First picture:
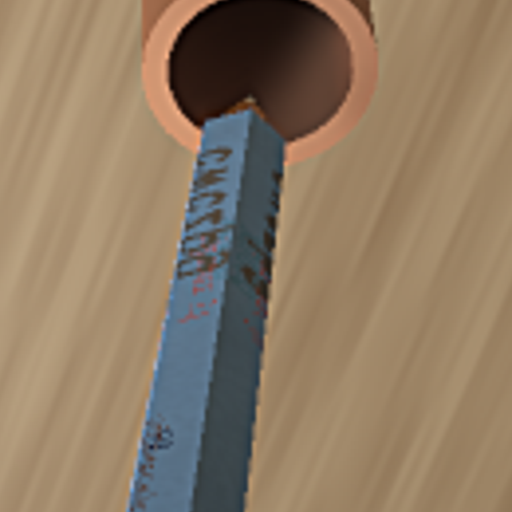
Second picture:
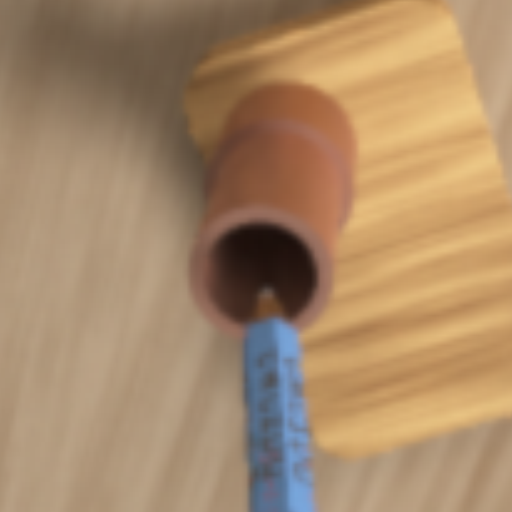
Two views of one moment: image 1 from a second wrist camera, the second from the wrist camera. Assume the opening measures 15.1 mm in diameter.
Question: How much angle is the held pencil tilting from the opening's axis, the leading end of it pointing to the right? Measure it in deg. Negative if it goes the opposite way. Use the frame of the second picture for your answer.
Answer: -9

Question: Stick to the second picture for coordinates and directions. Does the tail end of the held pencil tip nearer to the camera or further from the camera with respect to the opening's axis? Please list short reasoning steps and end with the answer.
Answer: If it were straight, the held pencil would be seen about 22° from end-on
It's seen about 35° from end-on
Its tail end leans 35 - 22 = 13° further from the camera, so its leading end points nearer to the camera
So: Further
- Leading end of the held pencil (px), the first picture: (248, 101)
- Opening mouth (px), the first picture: (260, 70)
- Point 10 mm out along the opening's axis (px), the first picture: (266, 145)
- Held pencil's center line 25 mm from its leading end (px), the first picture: (228, 231)
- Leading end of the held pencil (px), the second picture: (266, 289)
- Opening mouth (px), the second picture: (260, 276)
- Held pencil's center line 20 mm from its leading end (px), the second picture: (273, 388)
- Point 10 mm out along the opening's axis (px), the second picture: (254, 304)
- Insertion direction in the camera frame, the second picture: [-0.01, -0.38, 0.92]
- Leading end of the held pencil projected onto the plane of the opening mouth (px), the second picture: (269, 277)
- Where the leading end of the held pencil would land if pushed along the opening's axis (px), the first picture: (246, 68)
